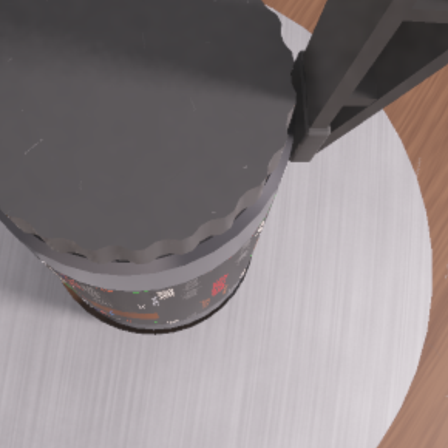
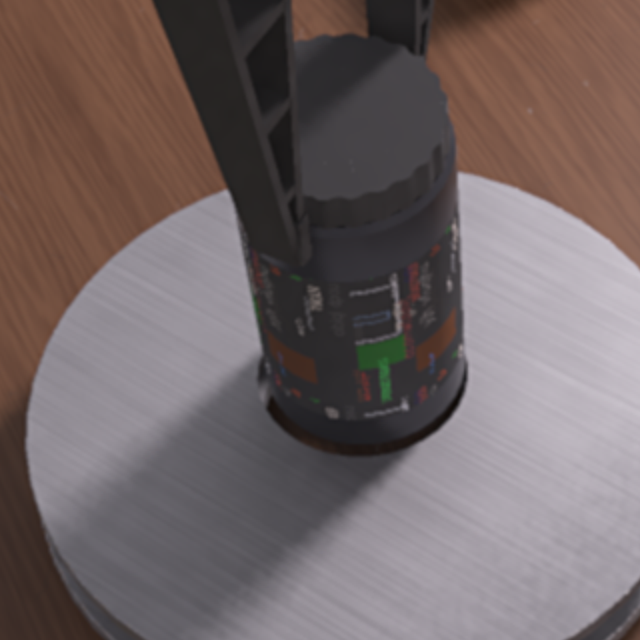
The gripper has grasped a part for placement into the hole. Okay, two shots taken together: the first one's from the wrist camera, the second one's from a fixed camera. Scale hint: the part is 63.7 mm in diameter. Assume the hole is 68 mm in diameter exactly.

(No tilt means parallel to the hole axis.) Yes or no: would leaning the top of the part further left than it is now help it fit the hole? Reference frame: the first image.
no
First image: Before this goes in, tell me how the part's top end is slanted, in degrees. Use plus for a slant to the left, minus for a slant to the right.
+5°
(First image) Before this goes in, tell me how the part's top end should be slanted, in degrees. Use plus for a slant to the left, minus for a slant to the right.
-5°
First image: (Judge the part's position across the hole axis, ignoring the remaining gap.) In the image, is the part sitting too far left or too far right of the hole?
Right
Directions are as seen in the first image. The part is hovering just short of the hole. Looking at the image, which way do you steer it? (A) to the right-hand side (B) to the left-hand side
B
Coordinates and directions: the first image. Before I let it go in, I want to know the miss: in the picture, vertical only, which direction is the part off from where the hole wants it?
Down
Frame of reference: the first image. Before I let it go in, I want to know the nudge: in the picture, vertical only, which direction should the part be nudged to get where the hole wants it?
Up
